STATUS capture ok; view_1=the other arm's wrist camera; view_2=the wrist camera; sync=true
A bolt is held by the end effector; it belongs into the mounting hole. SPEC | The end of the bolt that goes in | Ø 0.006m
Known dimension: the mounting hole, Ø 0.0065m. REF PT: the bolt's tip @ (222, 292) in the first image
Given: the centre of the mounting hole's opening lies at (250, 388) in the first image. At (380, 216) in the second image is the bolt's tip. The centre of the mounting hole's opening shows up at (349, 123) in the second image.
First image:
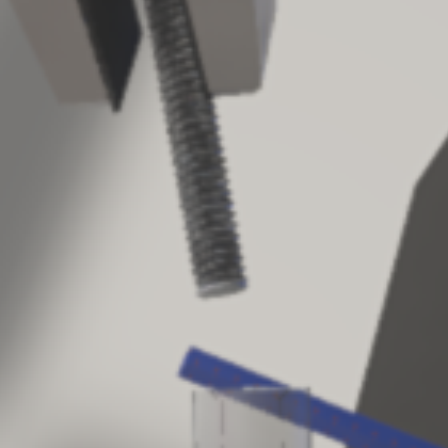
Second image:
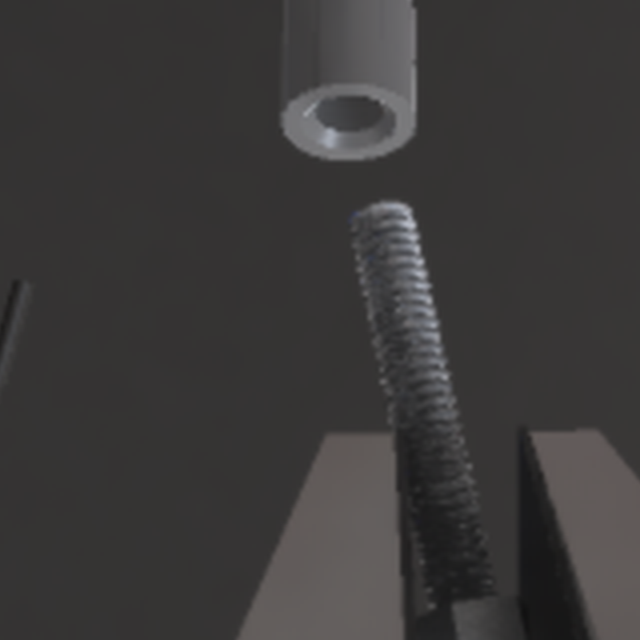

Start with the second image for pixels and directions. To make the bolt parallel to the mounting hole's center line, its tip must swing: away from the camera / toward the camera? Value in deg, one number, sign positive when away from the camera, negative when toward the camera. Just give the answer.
5.3
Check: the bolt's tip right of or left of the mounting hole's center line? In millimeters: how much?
right, 2.7 mm
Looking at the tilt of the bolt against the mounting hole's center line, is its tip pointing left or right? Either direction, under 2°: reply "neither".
left
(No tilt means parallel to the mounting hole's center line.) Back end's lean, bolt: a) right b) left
a
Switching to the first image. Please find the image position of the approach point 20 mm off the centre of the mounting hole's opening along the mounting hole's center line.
(245, 200)
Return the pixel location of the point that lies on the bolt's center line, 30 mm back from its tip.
(174, 24)
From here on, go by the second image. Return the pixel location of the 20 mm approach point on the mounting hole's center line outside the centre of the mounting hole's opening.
(350, 312)
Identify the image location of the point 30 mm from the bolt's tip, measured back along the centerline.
(449, 539)
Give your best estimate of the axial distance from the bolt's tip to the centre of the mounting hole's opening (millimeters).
10.4 mm
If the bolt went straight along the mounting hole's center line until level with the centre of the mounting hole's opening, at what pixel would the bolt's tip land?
(378, 121)
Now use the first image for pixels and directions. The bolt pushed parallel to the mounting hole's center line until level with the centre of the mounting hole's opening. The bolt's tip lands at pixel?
(225, 389)
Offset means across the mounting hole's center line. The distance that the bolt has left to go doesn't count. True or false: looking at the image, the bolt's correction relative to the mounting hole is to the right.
True
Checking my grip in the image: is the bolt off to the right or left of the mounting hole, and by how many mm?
Left, 2.7 mm
